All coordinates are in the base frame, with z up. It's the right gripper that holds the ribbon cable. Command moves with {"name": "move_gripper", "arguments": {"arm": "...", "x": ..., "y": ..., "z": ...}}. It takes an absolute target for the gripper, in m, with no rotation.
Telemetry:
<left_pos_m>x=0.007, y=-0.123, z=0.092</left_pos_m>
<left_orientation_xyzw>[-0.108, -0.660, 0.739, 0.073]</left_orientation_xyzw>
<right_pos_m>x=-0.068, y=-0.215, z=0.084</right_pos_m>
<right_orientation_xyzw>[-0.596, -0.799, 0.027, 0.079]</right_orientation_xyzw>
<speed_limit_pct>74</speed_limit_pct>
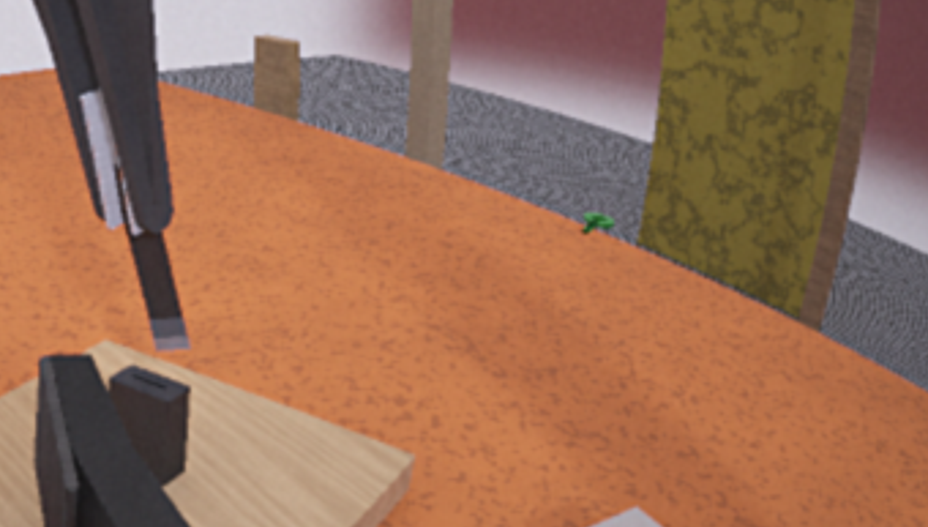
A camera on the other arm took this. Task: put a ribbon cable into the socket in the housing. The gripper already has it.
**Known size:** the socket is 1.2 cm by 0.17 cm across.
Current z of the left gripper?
0.092
